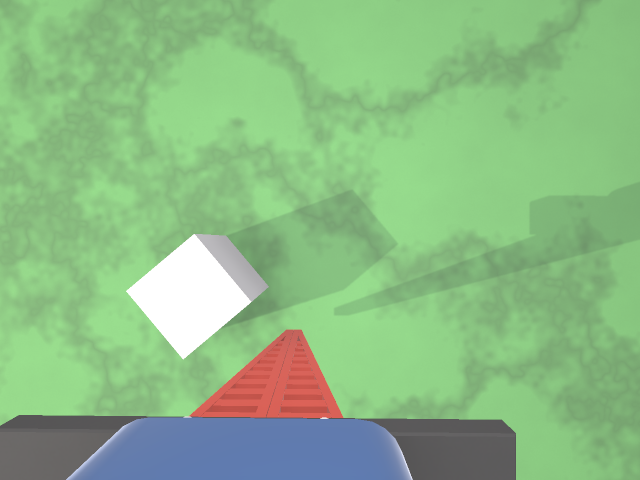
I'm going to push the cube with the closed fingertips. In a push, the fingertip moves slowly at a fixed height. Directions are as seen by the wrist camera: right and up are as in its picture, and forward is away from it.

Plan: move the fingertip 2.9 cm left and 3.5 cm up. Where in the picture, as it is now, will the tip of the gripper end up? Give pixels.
[246, 276]

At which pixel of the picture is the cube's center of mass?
[207, 288]

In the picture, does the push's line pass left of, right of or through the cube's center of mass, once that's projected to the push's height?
Right of it

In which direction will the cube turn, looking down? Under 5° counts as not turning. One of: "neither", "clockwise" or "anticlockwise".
anticlockwise
